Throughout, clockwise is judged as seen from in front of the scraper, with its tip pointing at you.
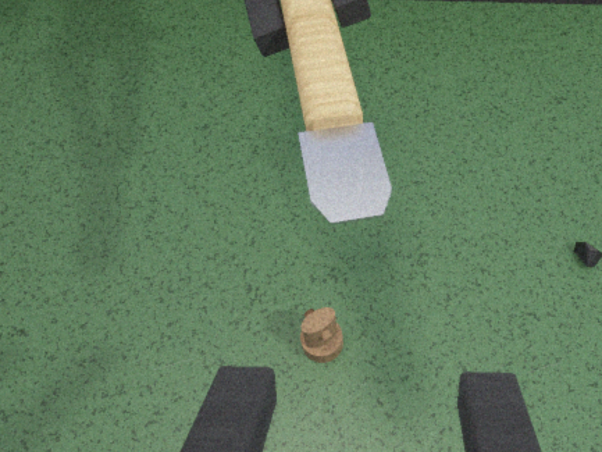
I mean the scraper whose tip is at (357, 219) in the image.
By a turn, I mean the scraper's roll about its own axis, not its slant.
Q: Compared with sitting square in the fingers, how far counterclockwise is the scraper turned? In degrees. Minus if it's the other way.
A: -13
